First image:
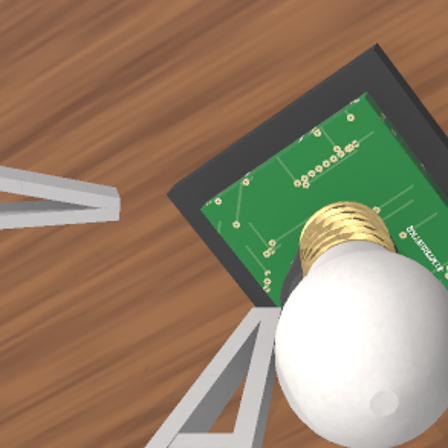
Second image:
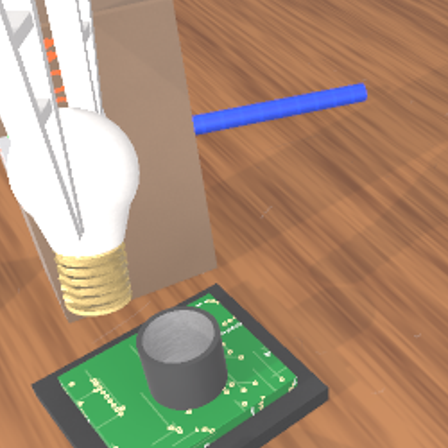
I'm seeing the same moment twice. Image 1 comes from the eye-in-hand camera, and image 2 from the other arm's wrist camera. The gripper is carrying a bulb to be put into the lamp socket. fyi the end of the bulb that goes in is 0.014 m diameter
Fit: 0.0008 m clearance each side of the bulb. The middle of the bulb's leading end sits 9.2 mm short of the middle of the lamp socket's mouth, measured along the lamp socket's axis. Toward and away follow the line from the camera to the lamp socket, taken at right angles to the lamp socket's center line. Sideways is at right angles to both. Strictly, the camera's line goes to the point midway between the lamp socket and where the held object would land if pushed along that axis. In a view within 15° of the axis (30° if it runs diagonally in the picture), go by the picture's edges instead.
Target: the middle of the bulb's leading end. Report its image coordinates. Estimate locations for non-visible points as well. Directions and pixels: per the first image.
(343, 241)
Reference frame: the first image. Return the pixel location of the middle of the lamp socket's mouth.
(335, 303)
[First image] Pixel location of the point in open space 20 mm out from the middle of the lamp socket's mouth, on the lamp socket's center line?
(312, 371)
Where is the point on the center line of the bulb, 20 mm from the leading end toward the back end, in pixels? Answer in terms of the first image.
(360, 309)
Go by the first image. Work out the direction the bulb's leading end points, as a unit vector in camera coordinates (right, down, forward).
[-0.17, -0.26, 0.95]
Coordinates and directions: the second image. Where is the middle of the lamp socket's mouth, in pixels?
(178, 335)
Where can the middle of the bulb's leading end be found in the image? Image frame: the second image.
(99, 300)
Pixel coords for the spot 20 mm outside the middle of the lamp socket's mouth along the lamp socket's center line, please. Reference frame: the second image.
(162, 269)
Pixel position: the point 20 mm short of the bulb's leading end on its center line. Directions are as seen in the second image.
(83, 213)
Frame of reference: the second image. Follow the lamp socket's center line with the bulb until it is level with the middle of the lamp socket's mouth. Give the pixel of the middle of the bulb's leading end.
(109, 329)
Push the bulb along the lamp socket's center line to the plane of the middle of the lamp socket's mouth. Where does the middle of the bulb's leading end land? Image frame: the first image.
(352, 216)
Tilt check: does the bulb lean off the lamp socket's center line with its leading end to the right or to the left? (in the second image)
Left
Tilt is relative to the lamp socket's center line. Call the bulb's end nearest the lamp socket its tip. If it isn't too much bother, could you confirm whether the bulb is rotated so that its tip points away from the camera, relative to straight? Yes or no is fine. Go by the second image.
No
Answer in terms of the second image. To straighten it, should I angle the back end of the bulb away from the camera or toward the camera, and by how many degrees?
Toward the camera, 14 degrees
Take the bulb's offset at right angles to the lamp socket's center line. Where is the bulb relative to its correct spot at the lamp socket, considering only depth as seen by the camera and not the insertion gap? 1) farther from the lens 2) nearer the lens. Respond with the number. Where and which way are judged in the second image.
1
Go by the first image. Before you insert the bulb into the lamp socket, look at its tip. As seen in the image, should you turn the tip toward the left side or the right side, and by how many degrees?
The right side, 15 degrees
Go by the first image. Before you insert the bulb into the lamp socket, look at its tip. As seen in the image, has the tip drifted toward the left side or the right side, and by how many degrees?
The left side, 15 degrees
